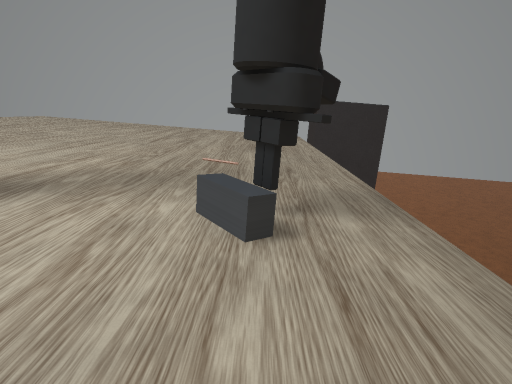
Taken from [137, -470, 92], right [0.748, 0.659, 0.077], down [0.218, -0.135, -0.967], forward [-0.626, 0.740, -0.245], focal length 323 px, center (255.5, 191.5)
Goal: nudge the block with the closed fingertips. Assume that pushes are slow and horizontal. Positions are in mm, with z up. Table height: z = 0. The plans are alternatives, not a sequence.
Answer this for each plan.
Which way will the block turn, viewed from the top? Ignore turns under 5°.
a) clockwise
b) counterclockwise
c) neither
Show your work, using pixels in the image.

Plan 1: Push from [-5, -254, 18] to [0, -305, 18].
Center of mass: [232, 203]
Path: [292, 206] to [256, 220]
Looking along the push, its line passes 39 mm left of the center of mass.
Pushing on the left turns it clockwise.
Answer: a

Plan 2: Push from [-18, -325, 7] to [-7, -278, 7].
Center of mass: [232, 203]
Path: [216, 233] to [271, 223]
Looking along the push, its line passes 30 mm right of the center of mass.
Pushing on the right turns it counterclockwise.
Answer: b
